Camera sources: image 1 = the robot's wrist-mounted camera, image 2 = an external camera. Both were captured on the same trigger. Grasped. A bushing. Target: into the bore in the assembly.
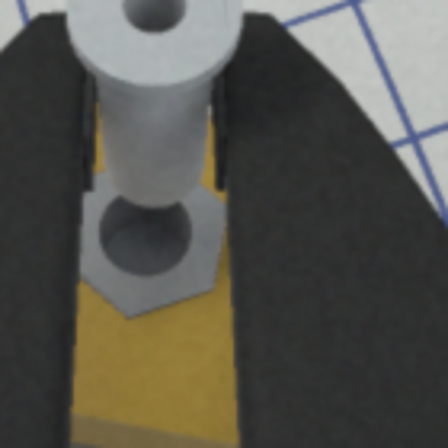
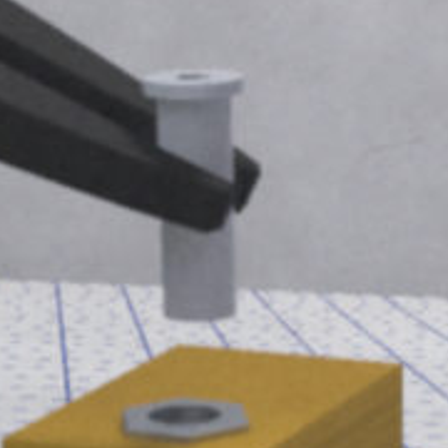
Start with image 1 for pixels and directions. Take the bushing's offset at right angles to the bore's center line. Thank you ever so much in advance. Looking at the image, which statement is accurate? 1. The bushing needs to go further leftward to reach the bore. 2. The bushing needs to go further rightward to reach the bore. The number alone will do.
1

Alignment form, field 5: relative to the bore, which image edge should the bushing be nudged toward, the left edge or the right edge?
Left edge

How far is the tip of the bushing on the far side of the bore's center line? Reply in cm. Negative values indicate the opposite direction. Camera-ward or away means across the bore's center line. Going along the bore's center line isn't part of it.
0.3

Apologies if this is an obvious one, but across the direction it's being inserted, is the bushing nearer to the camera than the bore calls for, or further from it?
further

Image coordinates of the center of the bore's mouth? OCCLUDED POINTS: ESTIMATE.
(145, 231)

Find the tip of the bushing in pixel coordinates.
(154, 159)

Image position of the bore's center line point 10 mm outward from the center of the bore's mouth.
(144, 201)

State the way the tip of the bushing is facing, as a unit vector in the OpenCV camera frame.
[0.00, 0.43, 0.90]

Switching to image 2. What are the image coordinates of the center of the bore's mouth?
(184, 414)

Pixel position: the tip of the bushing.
(199, 313)

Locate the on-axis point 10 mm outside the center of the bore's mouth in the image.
(182, 343)

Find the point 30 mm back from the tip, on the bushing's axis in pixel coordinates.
(194, 94)

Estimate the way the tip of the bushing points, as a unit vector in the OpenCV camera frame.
[0.03, 0.98, 0.19]

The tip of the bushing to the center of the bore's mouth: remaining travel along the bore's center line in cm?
1.5 cm

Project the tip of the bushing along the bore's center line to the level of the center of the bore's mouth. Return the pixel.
(202, 417)

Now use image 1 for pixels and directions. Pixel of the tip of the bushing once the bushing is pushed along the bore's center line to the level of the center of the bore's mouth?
(154, 207)
